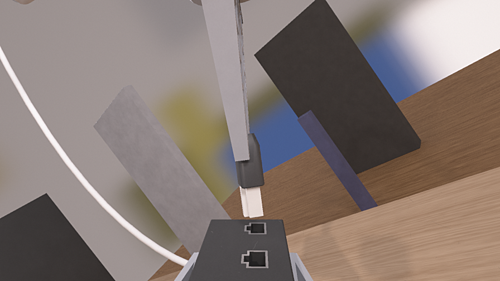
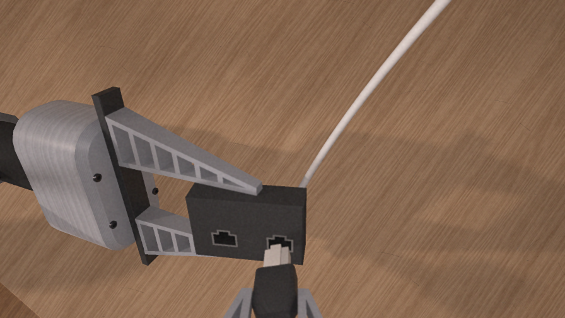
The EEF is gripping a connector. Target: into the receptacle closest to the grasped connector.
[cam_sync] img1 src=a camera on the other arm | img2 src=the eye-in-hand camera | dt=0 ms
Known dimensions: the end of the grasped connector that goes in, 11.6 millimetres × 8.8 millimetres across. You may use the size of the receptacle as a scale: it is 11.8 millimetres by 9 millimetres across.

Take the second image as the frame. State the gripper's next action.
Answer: Swing the connector's tail end 6° to the left and 8° away from the viewer, pivoting on its tip. Twist it 11° clockwise, as seen from its tail end. Shift the connector 1.3 mm away from the viewer. Then push it straight in.
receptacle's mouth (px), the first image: (257, 228)
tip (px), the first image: (254, 214)
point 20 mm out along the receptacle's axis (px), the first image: (257, 190)
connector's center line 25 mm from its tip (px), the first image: (248, 165)
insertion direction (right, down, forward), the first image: [0.01, 0.99, 0.15]
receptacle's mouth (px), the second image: (279, 244)
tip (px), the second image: (278, 253)
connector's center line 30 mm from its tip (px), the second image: (275, 299)
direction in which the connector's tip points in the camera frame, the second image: [0.03, -0.40, 0.92]
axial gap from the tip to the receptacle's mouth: 7.3 mm
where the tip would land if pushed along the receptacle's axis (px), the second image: (280, 243)
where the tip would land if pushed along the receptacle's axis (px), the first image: (254, 228)
